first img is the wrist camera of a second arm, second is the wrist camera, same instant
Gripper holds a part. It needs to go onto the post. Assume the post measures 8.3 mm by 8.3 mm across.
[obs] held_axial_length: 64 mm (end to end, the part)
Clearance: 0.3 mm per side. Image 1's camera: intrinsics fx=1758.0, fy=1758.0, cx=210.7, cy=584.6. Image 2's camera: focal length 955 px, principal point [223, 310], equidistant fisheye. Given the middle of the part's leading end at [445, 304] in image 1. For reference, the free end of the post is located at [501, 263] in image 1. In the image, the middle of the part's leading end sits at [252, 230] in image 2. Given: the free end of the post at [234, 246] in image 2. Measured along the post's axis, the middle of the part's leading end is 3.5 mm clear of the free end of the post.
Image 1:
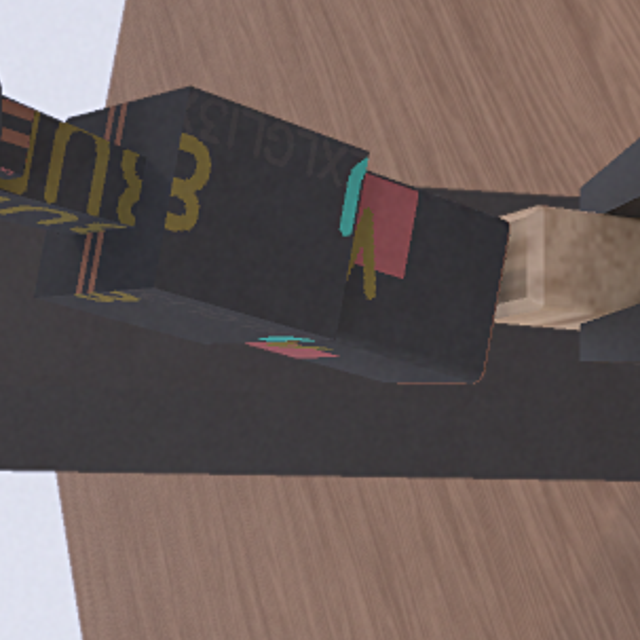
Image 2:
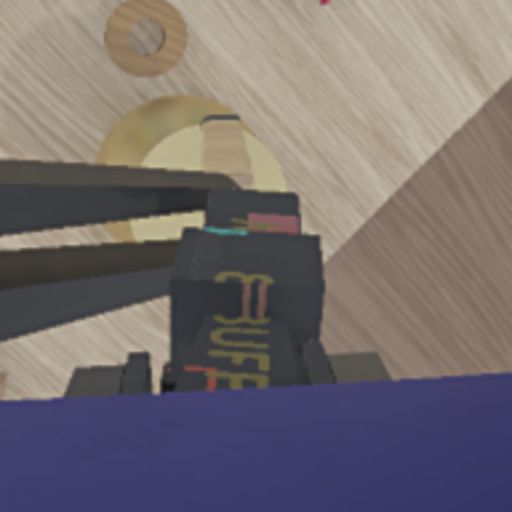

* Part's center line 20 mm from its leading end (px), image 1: [246, 241]
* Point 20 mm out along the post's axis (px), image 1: [290, 240]
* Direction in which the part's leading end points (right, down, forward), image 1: [0.82, 0.15, 0.55]
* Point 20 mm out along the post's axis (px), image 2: [238, 285]
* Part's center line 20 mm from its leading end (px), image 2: [248, 290]
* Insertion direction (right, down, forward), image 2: [-0.02, -0.31, 0.95]
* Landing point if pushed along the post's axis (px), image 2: [251, 225]
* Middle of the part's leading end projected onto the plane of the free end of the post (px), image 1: [480, 308]

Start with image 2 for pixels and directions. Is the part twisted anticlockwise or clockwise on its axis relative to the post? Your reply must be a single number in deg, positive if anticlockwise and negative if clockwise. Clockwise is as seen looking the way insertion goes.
-5

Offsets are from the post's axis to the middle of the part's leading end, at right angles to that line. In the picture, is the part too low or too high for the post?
It's too high in the picture.

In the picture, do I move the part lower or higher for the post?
Move it lower in the picture.

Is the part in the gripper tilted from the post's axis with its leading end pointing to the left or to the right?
Right

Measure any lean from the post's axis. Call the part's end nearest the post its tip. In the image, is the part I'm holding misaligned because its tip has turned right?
Yes

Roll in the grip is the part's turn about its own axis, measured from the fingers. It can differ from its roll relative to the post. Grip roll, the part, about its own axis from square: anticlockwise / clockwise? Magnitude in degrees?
5 degrees clockwise

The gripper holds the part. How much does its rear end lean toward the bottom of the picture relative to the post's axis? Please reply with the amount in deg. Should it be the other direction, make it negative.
9

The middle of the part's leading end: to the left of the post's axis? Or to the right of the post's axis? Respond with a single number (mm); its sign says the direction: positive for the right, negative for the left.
2.6

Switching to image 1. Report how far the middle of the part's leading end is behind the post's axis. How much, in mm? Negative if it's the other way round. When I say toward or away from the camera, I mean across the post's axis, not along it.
2.0

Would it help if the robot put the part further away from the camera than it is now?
No

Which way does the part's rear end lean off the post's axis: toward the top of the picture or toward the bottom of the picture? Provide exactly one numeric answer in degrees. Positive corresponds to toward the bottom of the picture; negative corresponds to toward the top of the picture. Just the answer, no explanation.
-9

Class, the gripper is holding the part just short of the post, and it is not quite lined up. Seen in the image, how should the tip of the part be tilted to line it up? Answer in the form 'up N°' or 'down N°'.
up 9°
